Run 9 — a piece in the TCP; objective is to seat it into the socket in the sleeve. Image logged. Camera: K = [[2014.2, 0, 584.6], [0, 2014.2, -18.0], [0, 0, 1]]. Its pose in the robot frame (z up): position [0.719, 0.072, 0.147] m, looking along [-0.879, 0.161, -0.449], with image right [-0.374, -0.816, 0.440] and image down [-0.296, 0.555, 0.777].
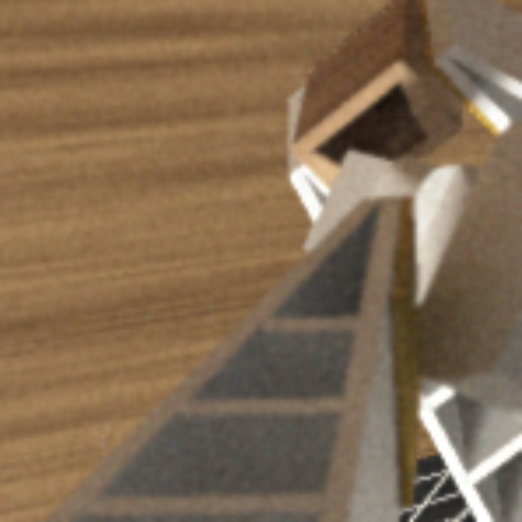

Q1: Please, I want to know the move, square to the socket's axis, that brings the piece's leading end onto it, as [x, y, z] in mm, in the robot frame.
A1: [0.4, -3.2, -0.4]
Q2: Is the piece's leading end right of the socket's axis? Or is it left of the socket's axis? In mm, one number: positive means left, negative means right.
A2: 1.9
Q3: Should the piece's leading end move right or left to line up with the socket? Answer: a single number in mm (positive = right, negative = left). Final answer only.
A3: 1.9
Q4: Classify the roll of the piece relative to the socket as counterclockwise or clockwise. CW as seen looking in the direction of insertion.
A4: counterclockwise
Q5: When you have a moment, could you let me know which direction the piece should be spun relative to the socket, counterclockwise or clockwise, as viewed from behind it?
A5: Clockwise
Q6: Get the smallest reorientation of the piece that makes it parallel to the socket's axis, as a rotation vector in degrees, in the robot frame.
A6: [-20, -2, 20]
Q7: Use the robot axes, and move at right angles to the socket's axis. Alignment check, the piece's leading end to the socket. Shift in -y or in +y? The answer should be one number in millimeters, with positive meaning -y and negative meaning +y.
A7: 3.2
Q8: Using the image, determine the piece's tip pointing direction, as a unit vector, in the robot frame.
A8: [-0.65, 0.48, -0.59]
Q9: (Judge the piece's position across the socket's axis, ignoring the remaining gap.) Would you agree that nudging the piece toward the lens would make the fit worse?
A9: No
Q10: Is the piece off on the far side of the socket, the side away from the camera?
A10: Yes
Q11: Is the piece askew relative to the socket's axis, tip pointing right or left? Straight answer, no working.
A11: left
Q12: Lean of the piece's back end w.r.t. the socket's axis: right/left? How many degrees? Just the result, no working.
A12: right, 18°
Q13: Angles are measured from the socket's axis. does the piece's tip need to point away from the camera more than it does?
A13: no
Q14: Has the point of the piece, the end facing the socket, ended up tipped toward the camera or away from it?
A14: Away from it
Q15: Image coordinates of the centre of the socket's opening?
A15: [376, 139]
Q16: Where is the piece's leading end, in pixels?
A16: [348, 210]
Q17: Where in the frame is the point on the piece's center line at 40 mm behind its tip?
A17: [490, 259]
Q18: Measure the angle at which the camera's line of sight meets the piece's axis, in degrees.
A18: 18°
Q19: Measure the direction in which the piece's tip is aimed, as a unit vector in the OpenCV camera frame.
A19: [-0.40, 0.00, 0.91]
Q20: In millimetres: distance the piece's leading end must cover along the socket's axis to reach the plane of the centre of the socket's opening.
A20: 12.3 mm
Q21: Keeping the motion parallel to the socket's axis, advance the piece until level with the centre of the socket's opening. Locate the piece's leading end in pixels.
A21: [355, 159]
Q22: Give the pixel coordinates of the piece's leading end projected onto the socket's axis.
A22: [370, 188]
